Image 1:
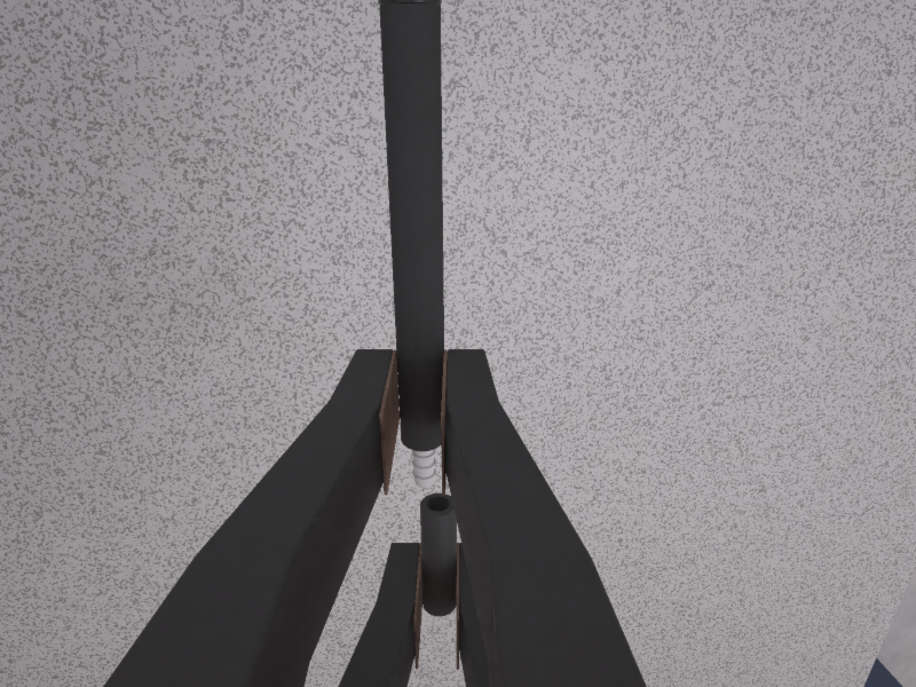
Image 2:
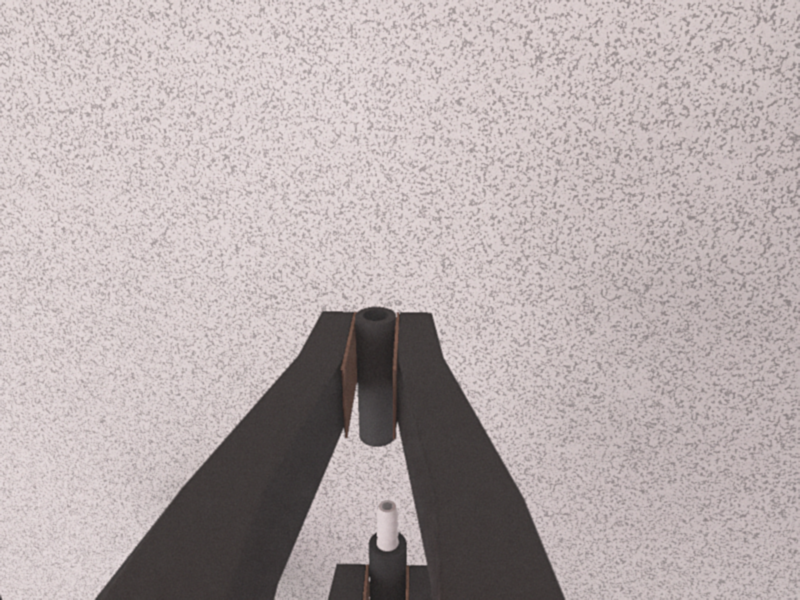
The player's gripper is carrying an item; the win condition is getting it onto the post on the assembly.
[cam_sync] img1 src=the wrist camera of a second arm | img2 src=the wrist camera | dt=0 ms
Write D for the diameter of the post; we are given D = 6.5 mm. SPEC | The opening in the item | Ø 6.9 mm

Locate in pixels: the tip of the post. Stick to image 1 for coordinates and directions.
(424, 481)
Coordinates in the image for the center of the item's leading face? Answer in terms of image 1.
(438, 503)
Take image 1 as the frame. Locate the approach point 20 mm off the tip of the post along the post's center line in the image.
(426, 536)
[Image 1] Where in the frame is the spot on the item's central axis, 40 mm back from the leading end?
(439, 602)
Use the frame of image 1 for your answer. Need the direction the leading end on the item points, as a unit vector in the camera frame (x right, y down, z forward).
[0.00, -0.91, -0.41]
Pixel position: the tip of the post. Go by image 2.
(387, 506)
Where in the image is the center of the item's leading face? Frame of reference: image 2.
(377, 435)
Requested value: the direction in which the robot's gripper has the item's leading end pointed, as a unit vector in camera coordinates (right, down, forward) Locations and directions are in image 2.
[0.00, 0.91, 0.41]
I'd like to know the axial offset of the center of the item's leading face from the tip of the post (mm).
17.0 mm
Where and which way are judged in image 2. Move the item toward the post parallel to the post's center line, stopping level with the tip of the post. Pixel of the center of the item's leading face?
(378, 481)
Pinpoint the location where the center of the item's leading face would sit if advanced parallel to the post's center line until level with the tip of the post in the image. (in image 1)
(437, 457)
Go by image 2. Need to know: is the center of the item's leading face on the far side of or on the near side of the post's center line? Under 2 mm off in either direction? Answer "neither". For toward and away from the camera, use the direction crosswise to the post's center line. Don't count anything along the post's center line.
Far side
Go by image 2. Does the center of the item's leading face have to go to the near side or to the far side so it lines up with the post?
Near side
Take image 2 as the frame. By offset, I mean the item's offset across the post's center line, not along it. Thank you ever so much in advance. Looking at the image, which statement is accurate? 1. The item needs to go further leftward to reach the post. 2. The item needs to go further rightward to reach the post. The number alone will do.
2
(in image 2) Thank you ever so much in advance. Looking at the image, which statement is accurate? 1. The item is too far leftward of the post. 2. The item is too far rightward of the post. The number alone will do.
1
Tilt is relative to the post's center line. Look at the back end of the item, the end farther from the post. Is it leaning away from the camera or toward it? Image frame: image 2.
Toward it
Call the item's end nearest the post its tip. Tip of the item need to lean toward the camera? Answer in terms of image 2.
Yes
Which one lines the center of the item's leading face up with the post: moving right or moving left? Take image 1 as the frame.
Left
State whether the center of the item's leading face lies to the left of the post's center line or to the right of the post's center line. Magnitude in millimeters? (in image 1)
Right, 3.8 mm
